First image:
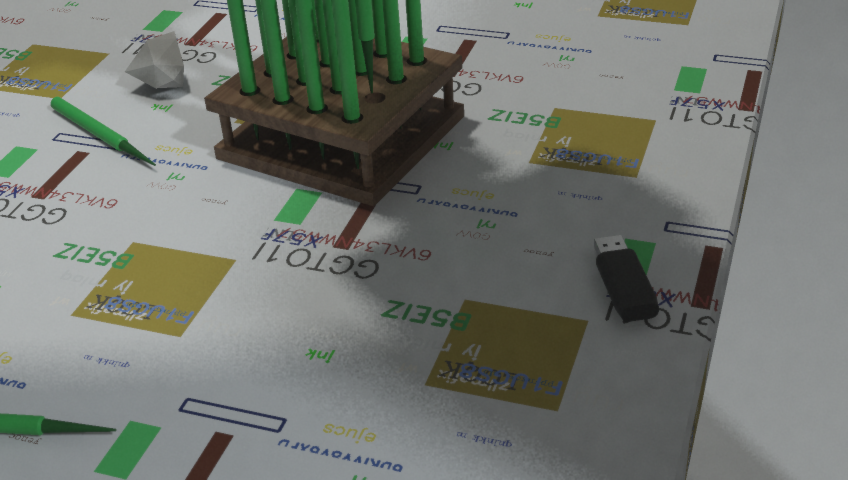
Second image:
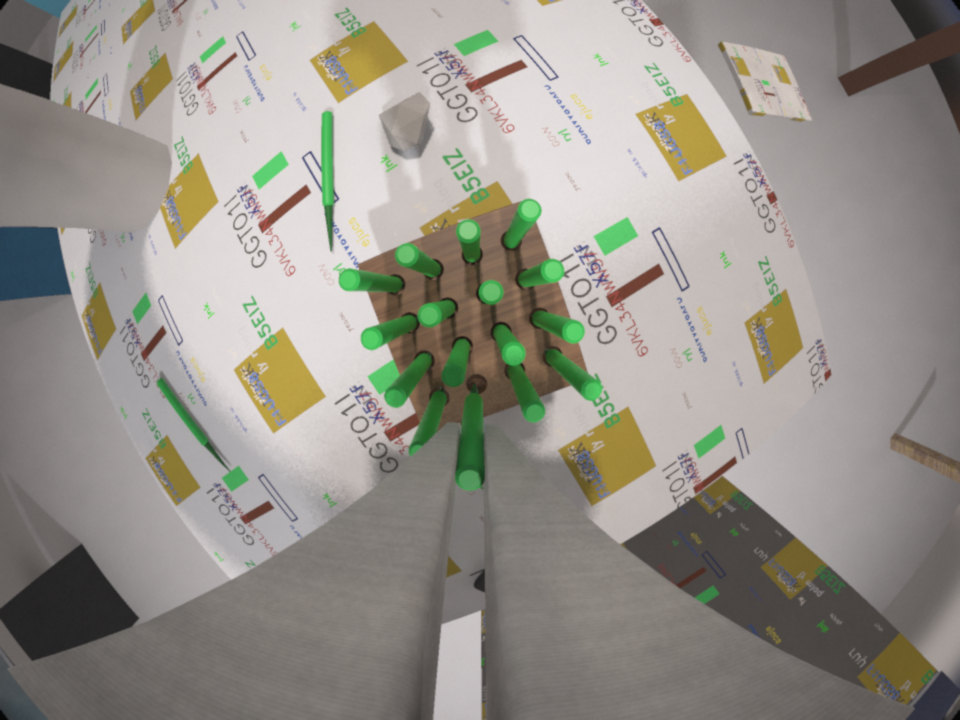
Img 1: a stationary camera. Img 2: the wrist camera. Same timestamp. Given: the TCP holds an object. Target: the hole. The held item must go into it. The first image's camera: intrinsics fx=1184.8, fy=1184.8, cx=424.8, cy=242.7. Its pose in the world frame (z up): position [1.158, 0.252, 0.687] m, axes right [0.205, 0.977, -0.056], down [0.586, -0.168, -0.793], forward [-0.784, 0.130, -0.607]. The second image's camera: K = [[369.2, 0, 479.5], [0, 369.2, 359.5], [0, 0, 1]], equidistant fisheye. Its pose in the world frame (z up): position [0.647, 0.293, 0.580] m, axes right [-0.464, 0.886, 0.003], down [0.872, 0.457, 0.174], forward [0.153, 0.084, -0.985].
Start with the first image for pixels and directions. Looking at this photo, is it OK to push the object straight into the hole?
Yes. It's lined up and straight, so guide it straight in.

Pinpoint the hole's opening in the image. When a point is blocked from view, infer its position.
[374, 97]

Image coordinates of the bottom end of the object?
[371, 92]

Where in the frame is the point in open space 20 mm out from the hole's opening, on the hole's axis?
[371, 59]

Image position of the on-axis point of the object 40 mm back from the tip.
[364, 13]

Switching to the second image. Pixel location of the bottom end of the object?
[474, 384]

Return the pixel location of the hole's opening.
[476, 384]

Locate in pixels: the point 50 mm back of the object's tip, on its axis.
[472, 420]

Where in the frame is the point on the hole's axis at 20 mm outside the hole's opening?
[476, 395]

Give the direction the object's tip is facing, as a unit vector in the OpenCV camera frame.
[0.00, -0.18, 0.98]

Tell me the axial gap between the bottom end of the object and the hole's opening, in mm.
3 mm

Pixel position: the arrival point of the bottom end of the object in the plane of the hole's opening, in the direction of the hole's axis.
[474, 382]

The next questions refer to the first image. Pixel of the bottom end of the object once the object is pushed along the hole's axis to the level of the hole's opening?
[372, 98]
